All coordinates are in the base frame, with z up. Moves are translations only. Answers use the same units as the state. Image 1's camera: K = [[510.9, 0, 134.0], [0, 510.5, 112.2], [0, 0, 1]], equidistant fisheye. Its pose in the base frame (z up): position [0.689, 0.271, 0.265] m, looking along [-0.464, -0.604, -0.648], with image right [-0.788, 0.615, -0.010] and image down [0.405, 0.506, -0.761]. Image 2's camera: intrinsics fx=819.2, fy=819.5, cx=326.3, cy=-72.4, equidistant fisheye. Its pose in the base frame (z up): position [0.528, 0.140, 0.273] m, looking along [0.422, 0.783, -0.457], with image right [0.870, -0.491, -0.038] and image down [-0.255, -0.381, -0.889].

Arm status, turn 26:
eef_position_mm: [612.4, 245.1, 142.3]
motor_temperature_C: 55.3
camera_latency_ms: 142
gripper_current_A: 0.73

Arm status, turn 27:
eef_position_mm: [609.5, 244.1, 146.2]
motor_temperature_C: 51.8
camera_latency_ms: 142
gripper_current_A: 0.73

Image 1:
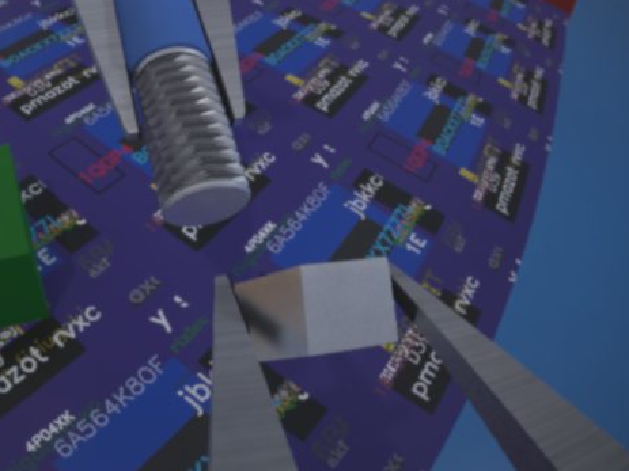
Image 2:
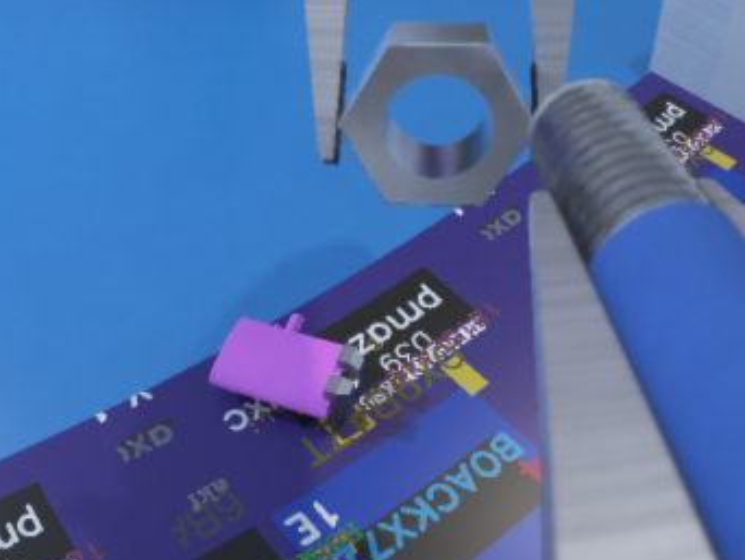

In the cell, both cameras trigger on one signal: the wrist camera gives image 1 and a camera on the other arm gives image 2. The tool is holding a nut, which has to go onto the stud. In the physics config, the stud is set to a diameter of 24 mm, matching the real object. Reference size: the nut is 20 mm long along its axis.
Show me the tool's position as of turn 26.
[612.4, 245.1, 142.3]

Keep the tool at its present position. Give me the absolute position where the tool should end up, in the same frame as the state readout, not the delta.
[609.5, 244.1, 146.2]
